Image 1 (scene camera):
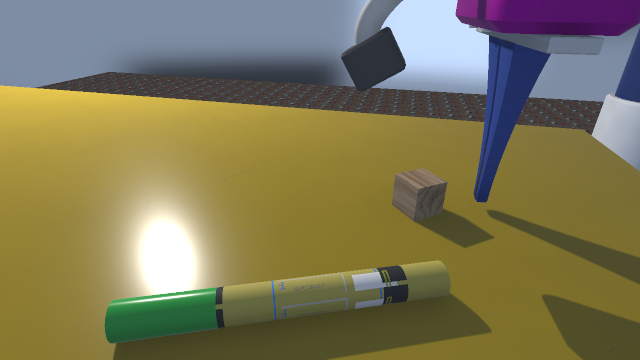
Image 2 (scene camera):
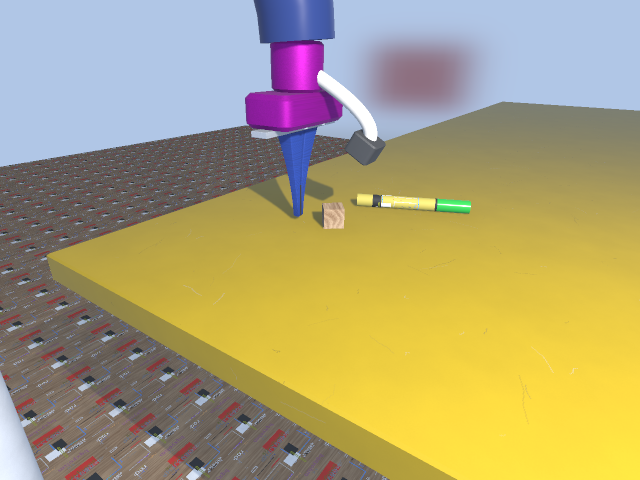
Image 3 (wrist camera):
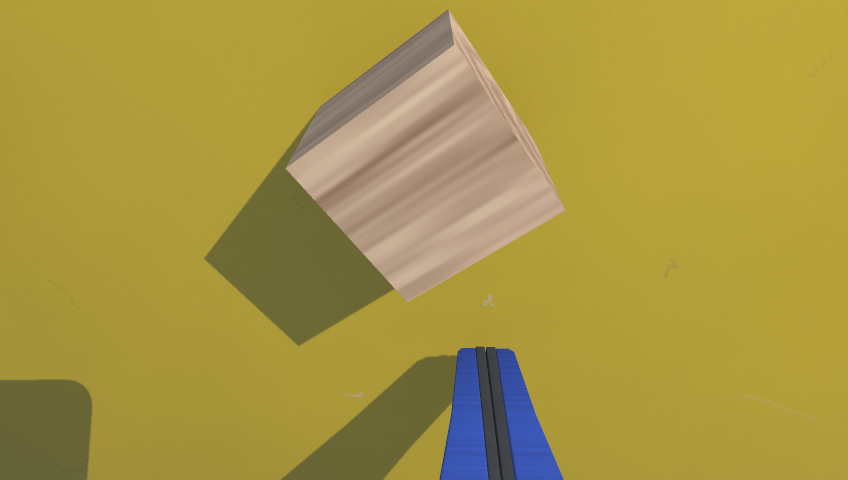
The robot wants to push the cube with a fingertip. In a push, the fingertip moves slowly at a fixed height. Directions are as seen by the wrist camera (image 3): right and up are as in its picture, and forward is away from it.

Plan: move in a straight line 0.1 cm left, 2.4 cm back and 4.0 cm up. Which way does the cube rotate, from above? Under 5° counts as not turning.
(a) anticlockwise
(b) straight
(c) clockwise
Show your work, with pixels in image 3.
The push goes from (484, 359) to (494, 98).
In image 3, it goes mostly up.
The center of mass is at (428, 152). Projected to the push's height, it's at (428, 138).
The push's line passes right of the center of mass.
Pushing up, right of the center of mass, turns it counterclockwise.
Answer: a

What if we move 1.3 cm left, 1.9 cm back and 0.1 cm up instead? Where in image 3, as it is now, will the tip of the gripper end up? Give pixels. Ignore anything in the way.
(408, 379)
